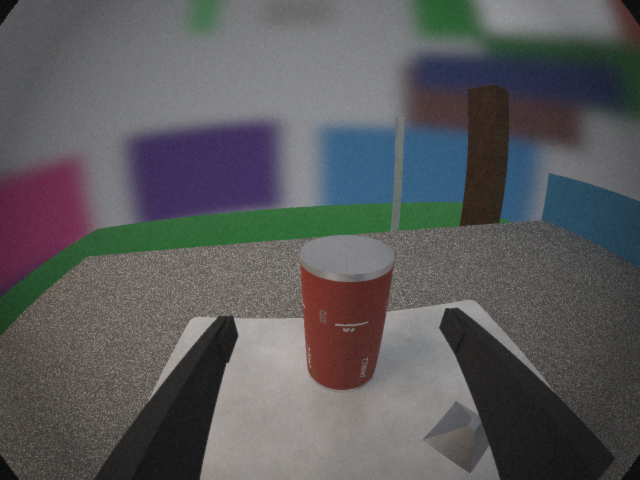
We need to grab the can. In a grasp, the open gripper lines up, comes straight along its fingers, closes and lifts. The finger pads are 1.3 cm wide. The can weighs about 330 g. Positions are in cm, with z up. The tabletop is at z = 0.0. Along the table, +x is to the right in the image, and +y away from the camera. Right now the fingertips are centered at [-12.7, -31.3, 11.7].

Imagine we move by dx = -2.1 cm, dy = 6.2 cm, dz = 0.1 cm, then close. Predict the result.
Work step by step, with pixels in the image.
Open fingertips: [234, 263] and [375, 261]
Their height above the table: 11.8 cm
Way in: a finger hits the can at [382, 268].
Answer: A finger hits the can on the way in.
